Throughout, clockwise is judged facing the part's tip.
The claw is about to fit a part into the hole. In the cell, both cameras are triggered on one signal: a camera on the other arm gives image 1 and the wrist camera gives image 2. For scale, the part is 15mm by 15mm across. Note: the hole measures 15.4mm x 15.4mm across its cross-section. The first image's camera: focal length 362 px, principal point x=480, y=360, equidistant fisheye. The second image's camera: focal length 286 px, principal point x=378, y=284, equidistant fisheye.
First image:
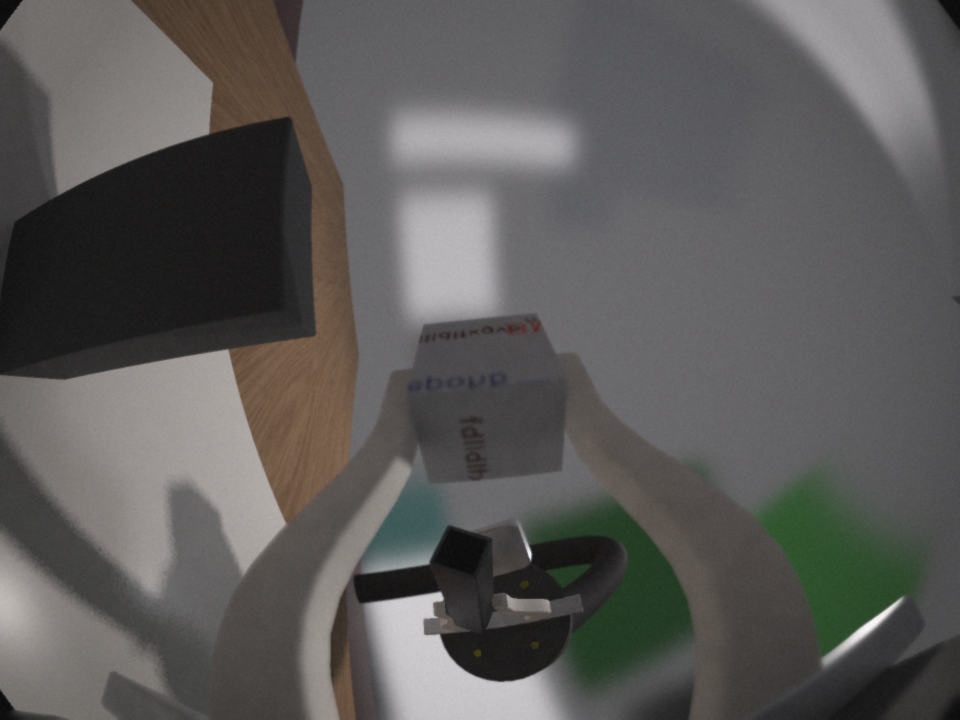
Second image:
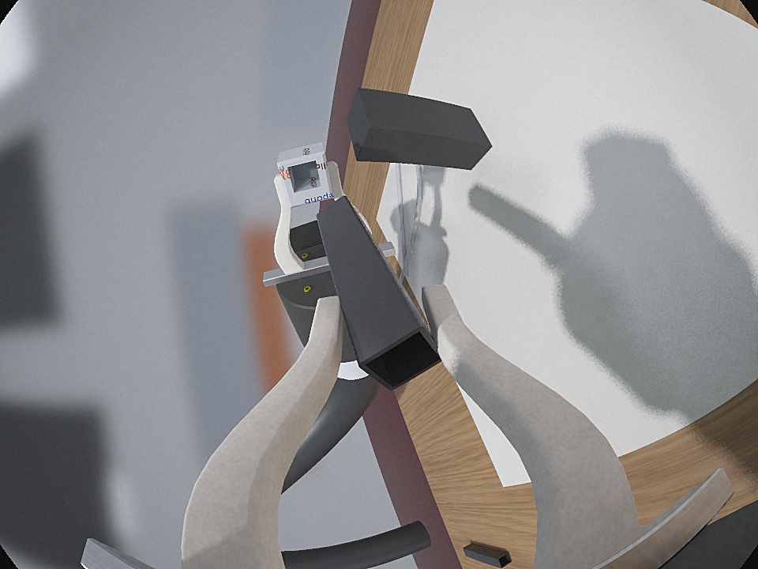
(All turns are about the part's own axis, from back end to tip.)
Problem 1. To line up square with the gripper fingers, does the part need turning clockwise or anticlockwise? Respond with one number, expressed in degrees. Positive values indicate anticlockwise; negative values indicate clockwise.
24.4
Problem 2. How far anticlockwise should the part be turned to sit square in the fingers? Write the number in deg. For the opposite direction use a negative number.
24.4
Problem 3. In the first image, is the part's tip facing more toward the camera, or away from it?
toward
